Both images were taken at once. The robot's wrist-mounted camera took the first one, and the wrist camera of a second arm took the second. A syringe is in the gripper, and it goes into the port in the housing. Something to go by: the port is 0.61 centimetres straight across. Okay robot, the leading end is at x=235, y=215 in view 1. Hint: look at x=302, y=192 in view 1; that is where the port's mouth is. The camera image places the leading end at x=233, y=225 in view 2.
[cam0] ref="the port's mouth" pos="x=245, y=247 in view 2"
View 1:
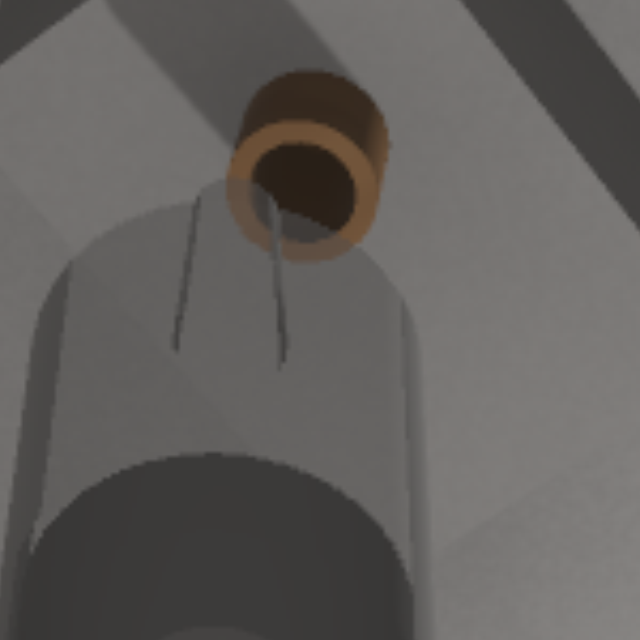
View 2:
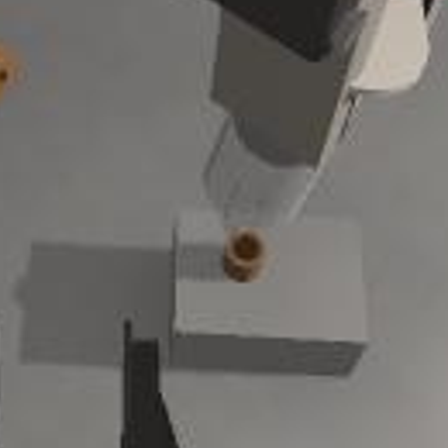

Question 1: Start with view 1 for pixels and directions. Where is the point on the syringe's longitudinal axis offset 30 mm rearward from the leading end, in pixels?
x=222, y=529

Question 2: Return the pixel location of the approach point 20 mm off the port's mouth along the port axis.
x=262, y=348

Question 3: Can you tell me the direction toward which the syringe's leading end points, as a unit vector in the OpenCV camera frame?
[-0.11, -0.63, 0.77]

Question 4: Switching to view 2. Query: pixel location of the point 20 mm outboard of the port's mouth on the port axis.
x=258, y=202

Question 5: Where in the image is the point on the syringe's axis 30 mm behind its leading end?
x=271, y=146

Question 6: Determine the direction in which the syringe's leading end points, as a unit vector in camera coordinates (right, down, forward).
[-0.14, 0.59, 0.79]

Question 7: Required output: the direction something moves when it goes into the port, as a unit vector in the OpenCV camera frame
[-0.02, 0.58, 0.81]

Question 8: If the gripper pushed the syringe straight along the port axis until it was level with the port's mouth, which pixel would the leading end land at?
x=227, y=247

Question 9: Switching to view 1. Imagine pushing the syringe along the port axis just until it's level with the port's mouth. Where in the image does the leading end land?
x=257, y=142

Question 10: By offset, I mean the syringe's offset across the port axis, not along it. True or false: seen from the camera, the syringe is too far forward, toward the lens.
True

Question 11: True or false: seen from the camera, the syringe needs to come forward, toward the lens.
False

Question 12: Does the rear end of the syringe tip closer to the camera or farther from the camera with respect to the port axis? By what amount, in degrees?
Farther, 3°

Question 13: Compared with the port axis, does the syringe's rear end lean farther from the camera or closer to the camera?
Farther

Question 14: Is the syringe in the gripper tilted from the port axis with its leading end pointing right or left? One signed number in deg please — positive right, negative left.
-6

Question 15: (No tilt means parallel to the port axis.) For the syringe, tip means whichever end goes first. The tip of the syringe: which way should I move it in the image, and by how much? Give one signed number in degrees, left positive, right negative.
-6°

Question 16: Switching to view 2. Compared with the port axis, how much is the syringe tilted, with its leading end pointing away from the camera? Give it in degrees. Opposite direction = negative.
-3
